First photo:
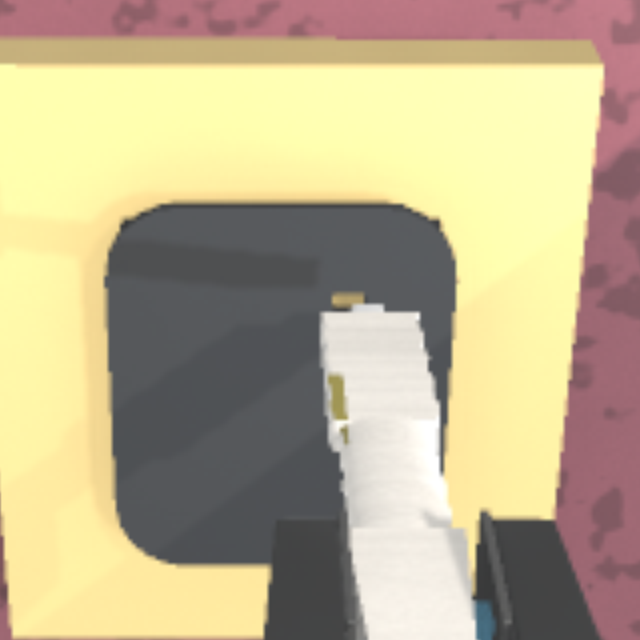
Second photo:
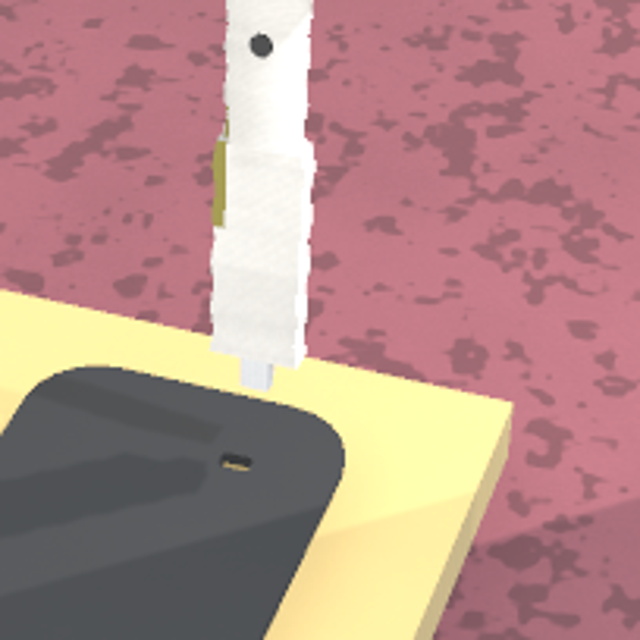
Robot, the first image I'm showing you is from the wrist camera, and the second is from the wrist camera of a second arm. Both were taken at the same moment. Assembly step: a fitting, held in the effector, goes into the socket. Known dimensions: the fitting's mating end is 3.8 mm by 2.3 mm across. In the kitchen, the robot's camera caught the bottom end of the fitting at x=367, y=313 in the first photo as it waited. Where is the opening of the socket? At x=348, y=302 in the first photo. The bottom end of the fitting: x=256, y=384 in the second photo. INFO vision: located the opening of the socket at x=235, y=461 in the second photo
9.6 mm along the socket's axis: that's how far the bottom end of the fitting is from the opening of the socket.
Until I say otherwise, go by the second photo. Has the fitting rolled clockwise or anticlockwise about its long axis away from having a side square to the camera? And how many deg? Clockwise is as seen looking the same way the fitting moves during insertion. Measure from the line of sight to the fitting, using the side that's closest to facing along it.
Hard to tell from this view: somewhere between 23° clockwise and 14° anticlockwise. I'd look again from closer, or from another side.
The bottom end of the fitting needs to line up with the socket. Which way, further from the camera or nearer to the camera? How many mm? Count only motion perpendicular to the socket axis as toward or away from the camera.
3.0 mm nearer
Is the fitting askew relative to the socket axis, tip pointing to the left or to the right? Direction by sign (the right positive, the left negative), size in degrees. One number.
-2
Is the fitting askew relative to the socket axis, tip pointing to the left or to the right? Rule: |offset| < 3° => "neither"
neither
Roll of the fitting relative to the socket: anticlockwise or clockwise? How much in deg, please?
Unclear from this view: somewhere between 28° clockwise and 6° anticlockwise. I'd look again from closer, or from another side.
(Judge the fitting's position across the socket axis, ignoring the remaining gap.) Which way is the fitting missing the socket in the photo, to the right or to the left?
It's missing it to the right.
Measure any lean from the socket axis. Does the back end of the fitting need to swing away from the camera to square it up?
No
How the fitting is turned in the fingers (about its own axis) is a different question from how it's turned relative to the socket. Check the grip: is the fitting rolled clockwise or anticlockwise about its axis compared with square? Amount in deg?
Hard to tell from this view: somewhere between 10° clockwise and 24° anticlockwise. I'd look again from closer, or from another side.
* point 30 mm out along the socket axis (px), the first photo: x=362, y=435
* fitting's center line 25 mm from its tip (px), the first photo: x=381, y=407
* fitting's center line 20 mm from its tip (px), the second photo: x=261, y=234
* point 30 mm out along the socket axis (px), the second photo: x=232, y=256
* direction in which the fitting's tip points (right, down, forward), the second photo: [-0.05, 0.70, 0.72]
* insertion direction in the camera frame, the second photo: [-0.02, 0.63, 0.78]
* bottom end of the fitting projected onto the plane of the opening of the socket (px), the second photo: x=256, y=446
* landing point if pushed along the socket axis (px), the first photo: x=362, y=275
